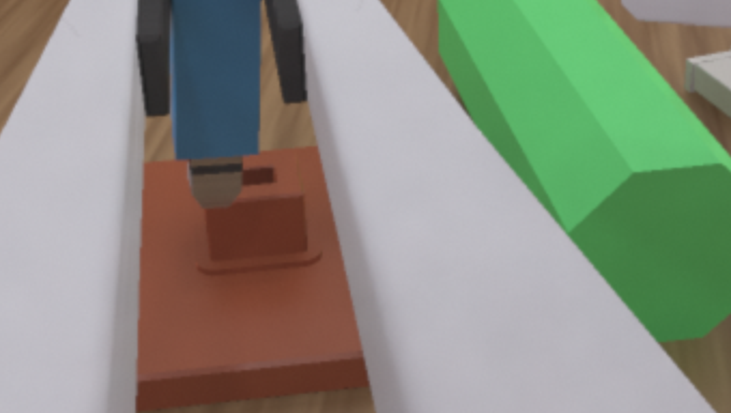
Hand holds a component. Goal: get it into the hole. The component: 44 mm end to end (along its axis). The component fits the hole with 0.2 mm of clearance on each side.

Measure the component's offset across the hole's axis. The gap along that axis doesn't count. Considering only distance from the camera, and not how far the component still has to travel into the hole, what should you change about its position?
Move it farther from the camera

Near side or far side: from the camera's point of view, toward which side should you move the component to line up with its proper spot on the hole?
Far side

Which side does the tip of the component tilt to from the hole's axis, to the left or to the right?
left

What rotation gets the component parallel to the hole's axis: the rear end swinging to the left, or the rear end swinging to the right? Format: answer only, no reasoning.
left

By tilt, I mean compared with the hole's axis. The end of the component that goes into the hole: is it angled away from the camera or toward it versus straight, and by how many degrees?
Away from the camera, 3°

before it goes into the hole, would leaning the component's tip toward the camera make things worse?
no
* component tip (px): x=215, y=202
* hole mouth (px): x=251, y=175
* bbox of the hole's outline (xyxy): [227, 165, 276, 186]
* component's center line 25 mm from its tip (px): x=214, y=24
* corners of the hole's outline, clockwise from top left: x=227, y=169, x=273, y=165, x=276, y=181, x=228, y=186
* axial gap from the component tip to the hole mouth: 8.7 mm
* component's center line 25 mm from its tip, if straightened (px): x=196, y=20
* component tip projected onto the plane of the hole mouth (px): x=220, y=260
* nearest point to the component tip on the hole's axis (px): x=247, y=122
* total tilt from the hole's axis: 6 degrees
